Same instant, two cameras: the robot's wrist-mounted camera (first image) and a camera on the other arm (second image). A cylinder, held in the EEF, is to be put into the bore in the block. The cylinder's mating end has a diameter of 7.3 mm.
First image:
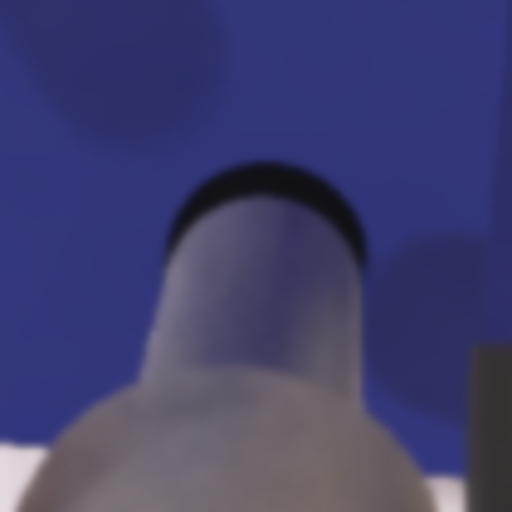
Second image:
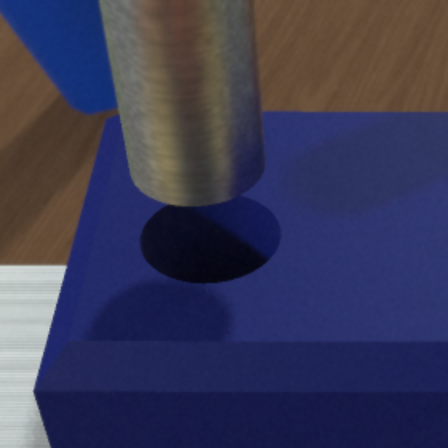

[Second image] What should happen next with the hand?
It's lined up and straight, so guide it straight in.
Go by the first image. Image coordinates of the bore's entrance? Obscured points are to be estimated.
[266, 264]
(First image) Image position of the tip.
[263, 294]
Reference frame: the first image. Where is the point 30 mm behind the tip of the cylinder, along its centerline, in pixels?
[238, 500]
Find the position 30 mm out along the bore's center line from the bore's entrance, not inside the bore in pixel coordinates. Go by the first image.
[244, 452]
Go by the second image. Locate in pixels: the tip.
[198, 164]
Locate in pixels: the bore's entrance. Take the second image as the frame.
[210, 236]
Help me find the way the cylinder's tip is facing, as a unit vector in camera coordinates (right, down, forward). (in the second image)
[0.00, 0.68, 0.73]
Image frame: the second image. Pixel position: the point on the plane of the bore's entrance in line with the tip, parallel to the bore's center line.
[207, 236]
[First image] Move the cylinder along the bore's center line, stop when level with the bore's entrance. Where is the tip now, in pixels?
[266, 269]
